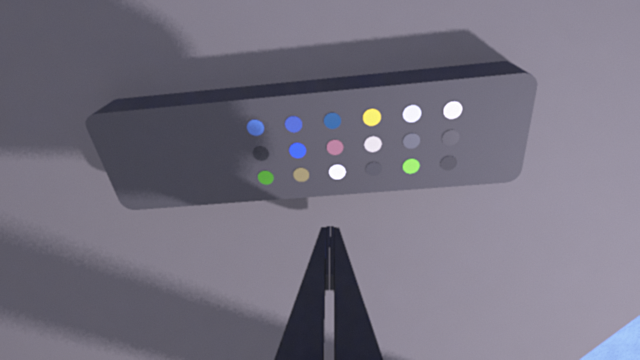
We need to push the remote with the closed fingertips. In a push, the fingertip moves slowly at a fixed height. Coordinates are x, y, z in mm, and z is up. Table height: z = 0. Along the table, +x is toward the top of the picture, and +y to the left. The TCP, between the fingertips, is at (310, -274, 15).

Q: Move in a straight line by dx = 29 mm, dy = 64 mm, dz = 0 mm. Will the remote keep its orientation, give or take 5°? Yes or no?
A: No

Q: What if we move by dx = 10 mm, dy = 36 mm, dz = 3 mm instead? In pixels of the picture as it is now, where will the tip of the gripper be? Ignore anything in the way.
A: (256, 219)

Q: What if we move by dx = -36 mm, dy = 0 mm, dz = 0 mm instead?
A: (329, 284)

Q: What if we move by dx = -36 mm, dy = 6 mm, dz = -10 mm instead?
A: (319, 270)

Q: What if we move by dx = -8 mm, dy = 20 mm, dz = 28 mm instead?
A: (285, 286)

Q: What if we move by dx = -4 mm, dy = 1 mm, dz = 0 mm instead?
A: (327, 240)

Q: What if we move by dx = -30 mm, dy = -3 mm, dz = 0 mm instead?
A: (334, 276)
